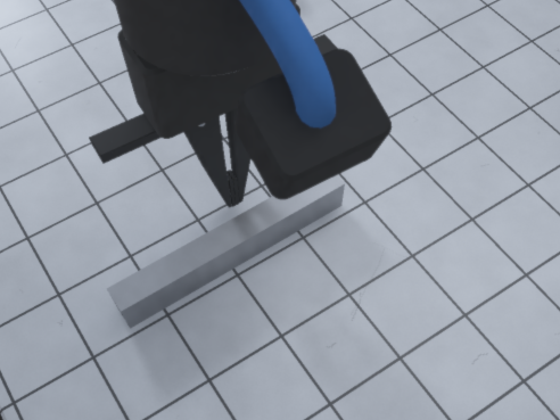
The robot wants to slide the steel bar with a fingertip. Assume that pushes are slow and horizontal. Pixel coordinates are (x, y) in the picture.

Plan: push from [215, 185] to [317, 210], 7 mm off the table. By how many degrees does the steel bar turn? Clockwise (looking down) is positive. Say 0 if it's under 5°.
12
